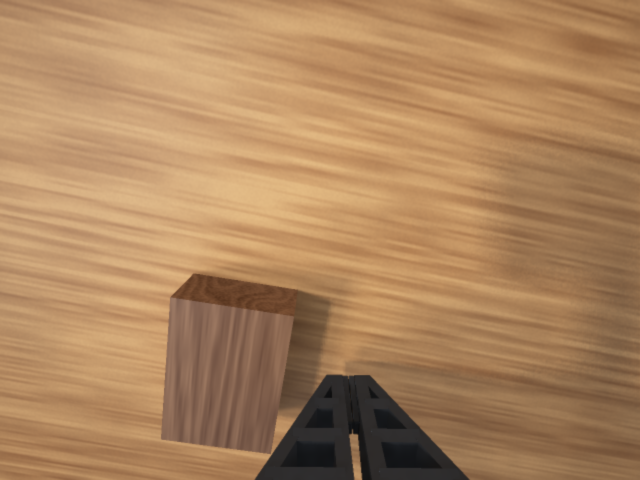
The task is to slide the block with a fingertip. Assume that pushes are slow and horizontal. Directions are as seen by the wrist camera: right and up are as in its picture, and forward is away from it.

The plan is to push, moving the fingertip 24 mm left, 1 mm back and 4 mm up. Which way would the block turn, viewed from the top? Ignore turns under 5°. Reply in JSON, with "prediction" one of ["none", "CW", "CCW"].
{"prediction": "none"}

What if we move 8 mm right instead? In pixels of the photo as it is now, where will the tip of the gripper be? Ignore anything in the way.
(374, 380)

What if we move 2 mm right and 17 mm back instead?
(360, 407)

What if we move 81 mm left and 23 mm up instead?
(75, 301)

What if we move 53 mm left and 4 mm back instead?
(160, 386)

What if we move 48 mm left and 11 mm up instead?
(184, 342)
